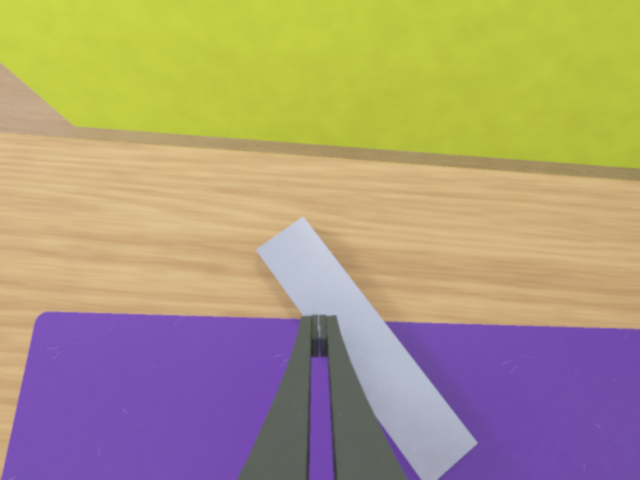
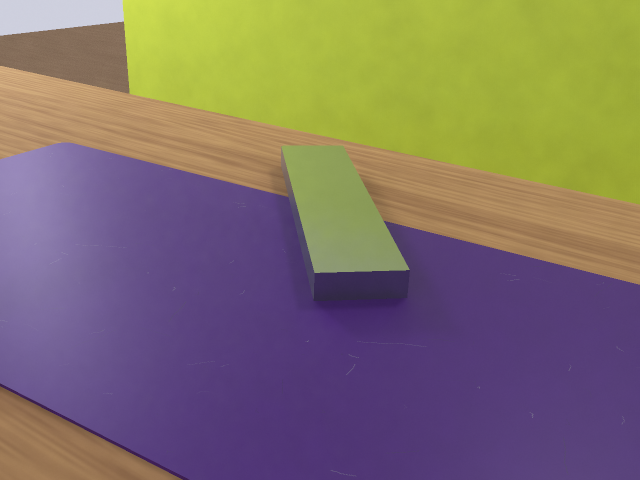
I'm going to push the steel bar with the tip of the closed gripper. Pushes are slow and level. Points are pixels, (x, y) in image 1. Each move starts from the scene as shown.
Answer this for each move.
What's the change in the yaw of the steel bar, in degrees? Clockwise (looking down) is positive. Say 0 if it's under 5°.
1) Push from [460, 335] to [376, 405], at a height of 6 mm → 25
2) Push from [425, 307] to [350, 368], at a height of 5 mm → 27
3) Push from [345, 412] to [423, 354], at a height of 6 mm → -31
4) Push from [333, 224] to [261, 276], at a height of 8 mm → -27
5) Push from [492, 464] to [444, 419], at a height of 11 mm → 0
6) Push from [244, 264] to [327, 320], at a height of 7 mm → 10
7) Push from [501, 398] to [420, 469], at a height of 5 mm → 21
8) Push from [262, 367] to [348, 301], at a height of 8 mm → 21
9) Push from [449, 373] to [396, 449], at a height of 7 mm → 26
